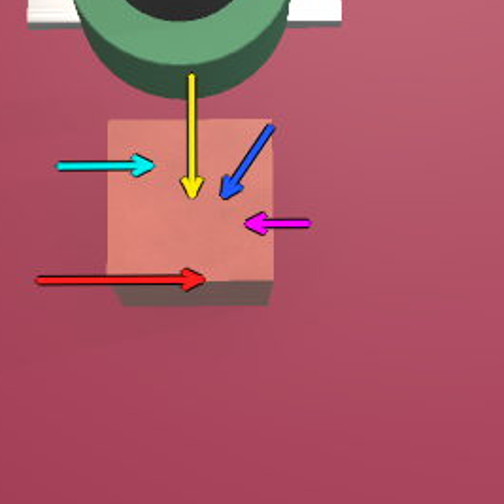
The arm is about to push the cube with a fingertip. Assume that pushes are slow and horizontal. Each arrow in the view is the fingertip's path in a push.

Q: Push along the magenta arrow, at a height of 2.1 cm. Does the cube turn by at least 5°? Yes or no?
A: No
